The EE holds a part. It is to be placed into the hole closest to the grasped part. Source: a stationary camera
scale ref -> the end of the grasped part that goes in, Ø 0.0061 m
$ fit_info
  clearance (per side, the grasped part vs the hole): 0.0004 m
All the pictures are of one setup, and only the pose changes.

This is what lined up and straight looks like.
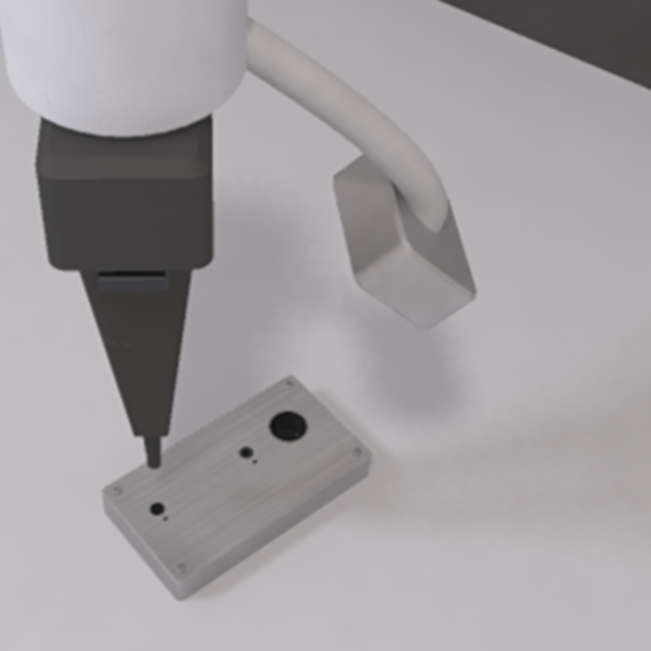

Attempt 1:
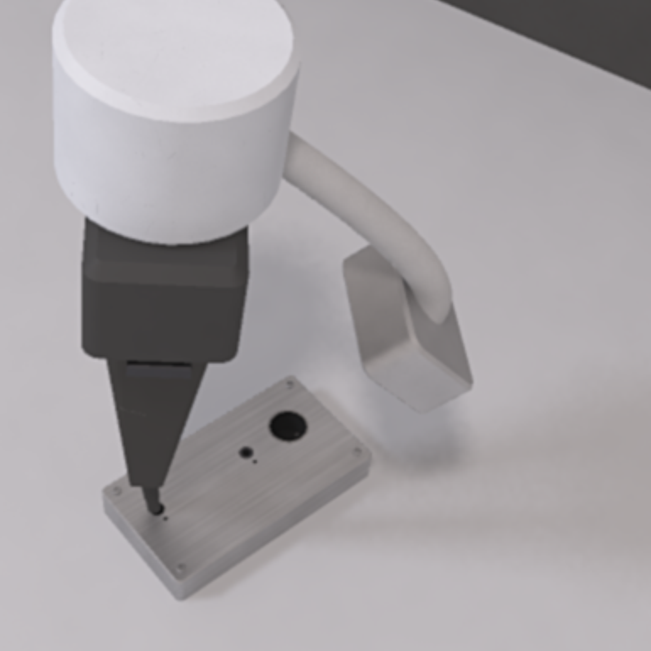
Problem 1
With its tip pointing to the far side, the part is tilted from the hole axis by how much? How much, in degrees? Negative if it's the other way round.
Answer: 1
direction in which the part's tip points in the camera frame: [0.02, 0.67, 0.74]

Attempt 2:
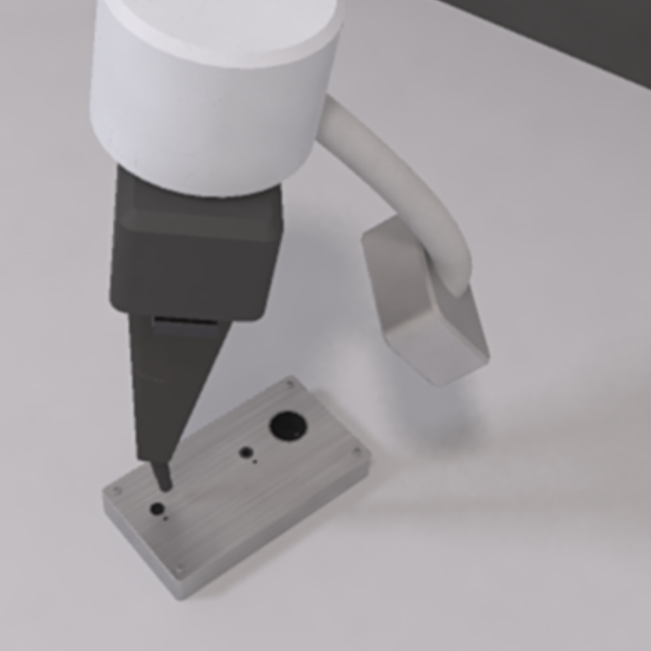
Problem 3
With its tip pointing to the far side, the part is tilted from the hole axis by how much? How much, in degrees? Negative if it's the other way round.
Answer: -2
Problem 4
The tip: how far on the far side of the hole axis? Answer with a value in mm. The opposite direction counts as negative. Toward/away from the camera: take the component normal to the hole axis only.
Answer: 3.7
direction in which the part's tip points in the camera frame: [0.09, 0.70, 0.71]

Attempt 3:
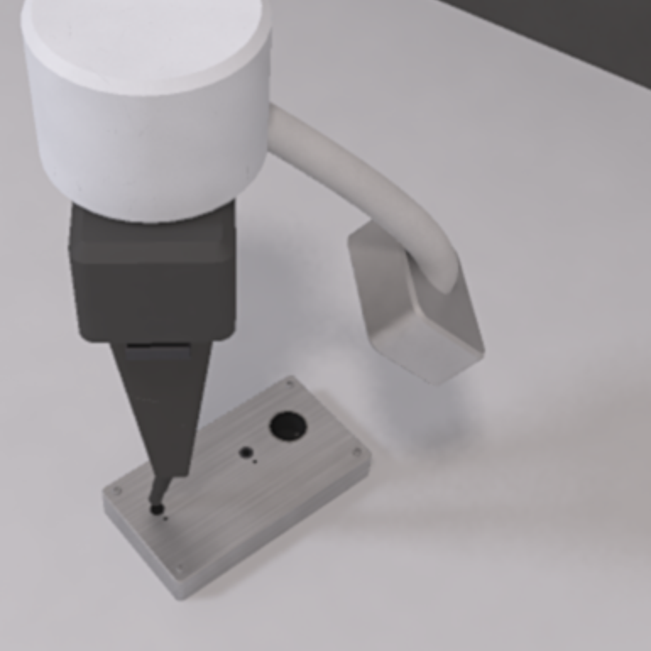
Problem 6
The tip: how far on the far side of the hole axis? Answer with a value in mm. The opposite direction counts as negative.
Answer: 1.2
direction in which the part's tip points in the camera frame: [-0.29, 0.67, 0.68]

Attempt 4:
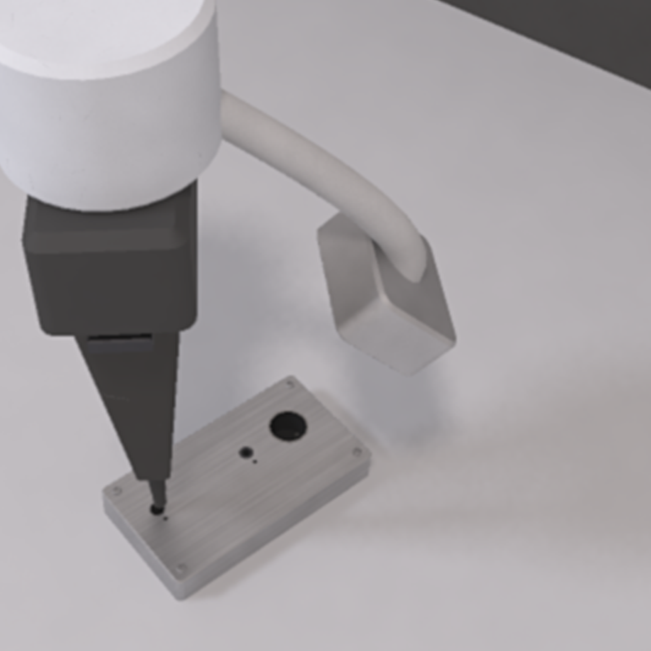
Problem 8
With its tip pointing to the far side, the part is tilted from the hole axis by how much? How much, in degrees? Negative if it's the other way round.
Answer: 1
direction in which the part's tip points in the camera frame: [0.00, 0.68, 0.73]
